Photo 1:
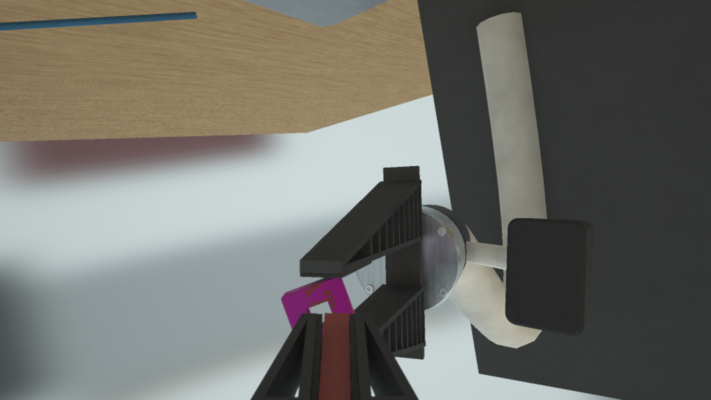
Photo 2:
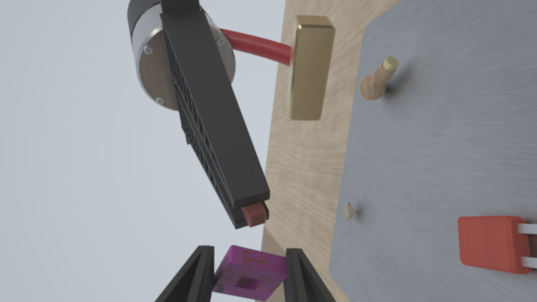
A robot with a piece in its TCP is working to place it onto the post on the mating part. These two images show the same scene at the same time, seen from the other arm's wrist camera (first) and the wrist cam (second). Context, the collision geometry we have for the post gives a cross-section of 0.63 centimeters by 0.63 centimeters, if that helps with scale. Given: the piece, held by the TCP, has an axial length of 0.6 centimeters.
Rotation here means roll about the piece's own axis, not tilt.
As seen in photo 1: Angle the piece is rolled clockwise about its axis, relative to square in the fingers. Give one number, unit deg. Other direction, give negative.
-19.0
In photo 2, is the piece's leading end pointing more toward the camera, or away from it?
Away
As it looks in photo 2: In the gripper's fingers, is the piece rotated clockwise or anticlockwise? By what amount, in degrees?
19.0° clockwise
